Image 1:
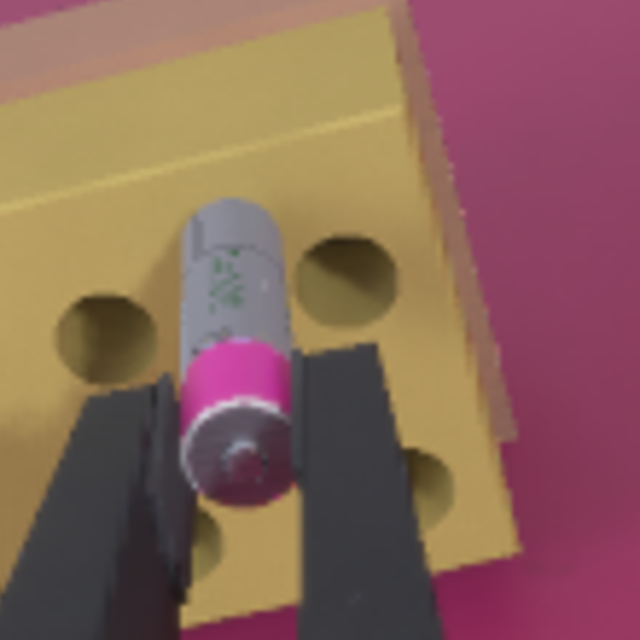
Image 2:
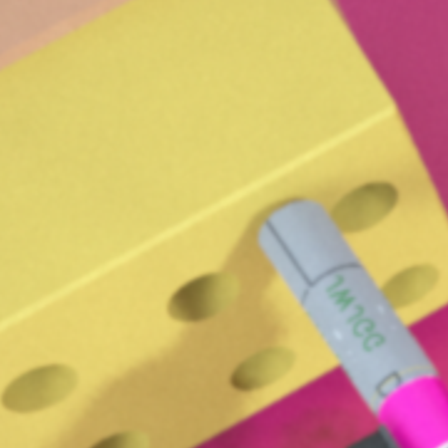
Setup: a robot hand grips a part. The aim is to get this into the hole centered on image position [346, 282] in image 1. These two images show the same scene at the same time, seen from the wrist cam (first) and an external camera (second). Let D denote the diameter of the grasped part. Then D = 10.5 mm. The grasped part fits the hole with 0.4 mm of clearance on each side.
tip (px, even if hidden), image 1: (231, 242)
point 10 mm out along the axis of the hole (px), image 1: (350, 325)
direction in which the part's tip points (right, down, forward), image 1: [-0.03, -0.34, 0.94]
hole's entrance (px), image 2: (363, 208)
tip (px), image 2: (290, 224)
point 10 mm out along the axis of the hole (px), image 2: (396, 260)
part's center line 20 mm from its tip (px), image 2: (363, 330)
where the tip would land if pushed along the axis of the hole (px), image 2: (284, 214)
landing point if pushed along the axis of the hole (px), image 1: (232, 235)
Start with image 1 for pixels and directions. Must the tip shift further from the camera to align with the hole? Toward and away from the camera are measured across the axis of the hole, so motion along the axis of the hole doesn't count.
yes
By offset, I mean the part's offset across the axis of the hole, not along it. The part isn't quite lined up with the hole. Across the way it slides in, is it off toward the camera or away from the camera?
toward
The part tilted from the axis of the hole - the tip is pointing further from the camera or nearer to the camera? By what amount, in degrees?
further, 1 degree
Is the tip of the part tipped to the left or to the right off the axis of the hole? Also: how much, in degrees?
left, 3 degrees
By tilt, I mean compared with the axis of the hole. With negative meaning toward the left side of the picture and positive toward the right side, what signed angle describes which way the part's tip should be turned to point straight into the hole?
+3°
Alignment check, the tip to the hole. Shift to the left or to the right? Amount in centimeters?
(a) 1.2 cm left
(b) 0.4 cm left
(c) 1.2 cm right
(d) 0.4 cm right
c
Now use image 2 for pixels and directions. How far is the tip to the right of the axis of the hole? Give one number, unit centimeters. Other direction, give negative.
-1.0
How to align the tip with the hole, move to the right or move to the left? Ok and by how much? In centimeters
right, 1.0 cm
